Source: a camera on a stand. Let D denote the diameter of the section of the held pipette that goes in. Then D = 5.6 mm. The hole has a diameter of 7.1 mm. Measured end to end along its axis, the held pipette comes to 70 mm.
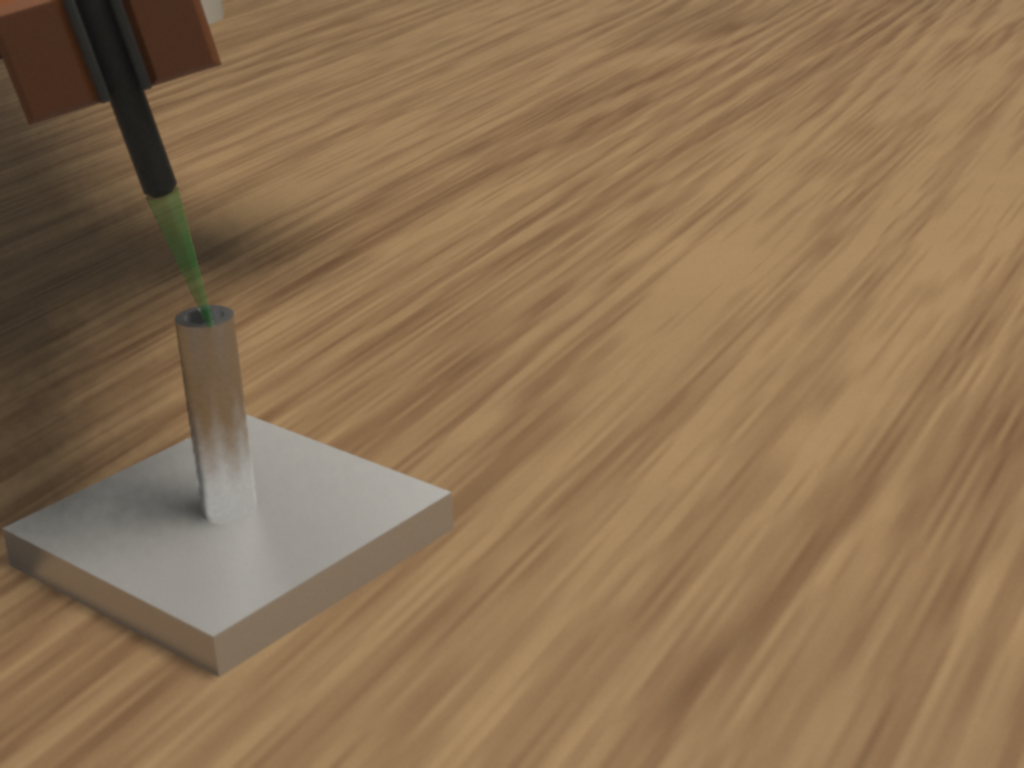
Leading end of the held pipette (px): x=210, y=326
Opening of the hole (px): x=204, y=316
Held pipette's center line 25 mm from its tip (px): x=164, y=198
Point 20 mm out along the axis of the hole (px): x=190, y=210
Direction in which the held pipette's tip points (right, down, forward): [0.22, 0.85, 0.48]
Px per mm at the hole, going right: 5.6
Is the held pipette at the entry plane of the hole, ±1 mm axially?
Yes
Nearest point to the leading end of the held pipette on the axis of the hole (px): x=204, y=314
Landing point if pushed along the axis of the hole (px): x=211, y=328
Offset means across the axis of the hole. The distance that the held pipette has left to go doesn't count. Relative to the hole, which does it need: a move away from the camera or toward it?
away
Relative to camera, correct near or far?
Far
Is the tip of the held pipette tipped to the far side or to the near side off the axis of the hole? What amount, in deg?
2° to the far side
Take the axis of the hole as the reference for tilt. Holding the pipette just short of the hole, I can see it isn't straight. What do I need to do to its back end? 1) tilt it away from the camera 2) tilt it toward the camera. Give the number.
1
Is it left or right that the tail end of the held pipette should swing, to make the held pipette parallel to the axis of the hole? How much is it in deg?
11° right
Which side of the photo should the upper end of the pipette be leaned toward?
The right.
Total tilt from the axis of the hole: 12°
